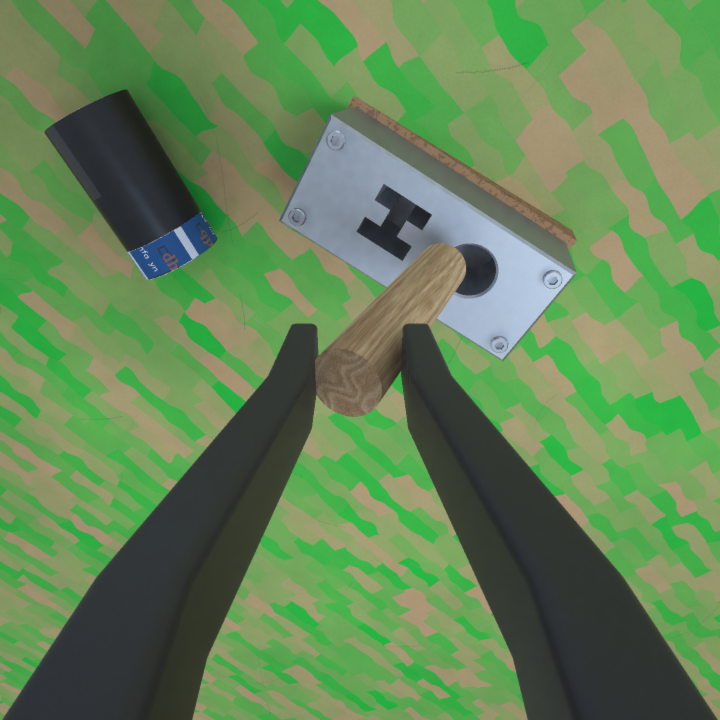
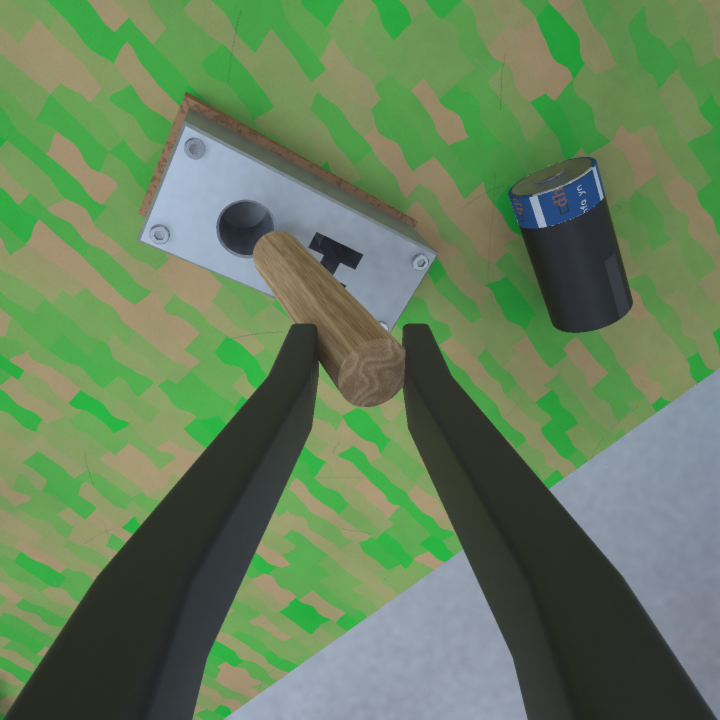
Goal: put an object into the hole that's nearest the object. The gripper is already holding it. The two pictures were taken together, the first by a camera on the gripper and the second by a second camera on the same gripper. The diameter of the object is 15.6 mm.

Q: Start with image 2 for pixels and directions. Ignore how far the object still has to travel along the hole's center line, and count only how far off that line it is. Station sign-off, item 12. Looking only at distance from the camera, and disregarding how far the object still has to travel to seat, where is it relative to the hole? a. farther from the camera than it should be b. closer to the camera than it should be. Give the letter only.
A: a
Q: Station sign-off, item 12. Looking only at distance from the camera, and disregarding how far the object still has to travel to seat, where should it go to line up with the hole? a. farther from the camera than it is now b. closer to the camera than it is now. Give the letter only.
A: b
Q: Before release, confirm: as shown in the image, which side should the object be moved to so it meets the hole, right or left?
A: Left
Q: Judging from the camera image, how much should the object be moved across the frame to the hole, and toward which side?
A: 7.7 mm toward the left
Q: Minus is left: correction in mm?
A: -7.7 mm
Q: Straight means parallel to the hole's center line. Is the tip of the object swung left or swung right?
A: It's swung left.
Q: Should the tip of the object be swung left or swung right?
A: It should be swung right.
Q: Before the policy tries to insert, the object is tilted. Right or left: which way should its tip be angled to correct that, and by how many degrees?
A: Right, 9 degrees
